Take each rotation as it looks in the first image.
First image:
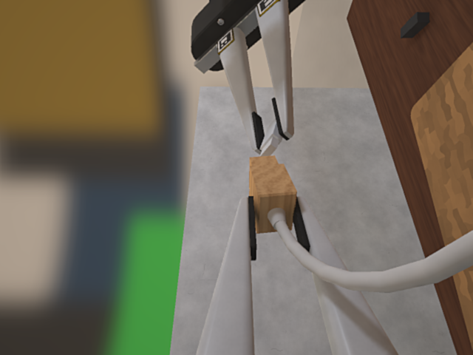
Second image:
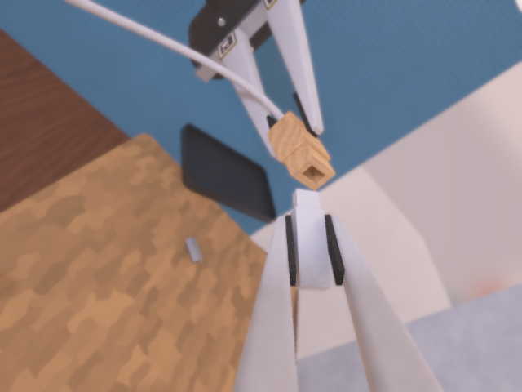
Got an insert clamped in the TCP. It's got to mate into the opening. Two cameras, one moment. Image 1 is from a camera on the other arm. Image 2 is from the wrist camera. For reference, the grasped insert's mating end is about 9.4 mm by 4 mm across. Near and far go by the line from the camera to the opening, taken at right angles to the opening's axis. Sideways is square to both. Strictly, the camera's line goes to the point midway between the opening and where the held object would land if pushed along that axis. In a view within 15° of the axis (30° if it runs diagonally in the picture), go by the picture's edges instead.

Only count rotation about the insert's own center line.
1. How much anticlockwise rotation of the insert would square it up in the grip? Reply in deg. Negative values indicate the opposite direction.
-18
